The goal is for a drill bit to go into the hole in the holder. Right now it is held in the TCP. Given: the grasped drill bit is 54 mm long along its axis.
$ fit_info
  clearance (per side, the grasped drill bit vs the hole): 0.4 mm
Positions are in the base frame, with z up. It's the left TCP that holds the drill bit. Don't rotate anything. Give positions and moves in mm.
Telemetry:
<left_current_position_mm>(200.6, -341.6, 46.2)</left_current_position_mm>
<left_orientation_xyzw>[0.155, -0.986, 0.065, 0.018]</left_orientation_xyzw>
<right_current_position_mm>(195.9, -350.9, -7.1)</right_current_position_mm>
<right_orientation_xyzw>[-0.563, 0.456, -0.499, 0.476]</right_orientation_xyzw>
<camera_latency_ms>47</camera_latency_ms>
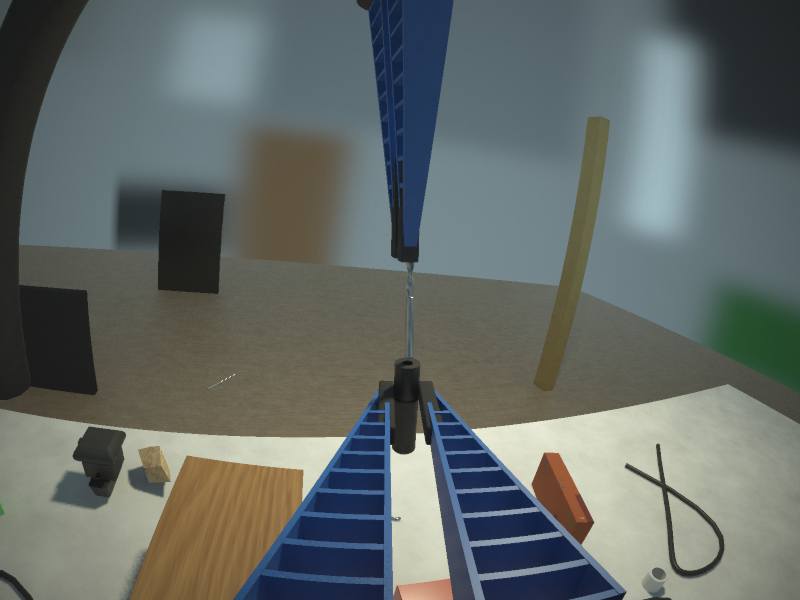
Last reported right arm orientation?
[-0.563, 0.456, -0.499, 0.476]
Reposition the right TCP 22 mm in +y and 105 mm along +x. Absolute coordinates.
(300.9, -328.9, -7.1)
